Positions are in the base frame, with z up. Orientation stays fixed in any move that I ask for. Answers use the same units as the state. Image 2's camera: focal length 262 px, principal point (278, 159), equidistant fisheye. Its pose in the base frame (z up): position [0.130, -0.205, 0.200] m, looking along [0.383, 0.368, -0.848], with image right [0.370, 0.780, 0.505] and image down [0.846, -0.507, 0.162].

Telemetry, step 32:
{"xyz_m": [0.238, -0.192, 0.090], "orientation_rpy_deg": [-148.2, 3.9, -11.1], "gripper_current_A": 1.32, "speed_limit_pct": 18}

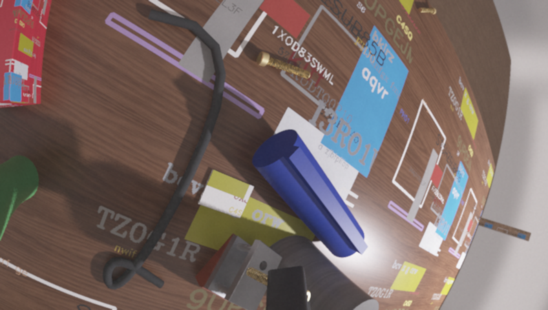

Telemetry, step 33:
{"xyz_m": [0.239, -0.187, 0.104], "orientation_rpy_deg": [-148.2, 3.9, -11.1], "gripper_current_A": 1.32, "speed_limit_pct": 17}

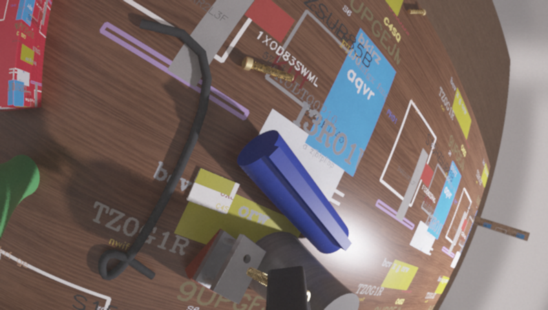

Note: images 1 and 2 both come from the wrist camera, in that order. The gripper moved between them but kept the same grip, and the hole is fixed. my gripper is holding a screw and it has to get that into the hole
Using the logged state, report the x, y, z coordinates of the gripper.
[0.239, -0.187, 0.104]
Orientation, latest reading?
[-148.2, 3.9, -11.1]
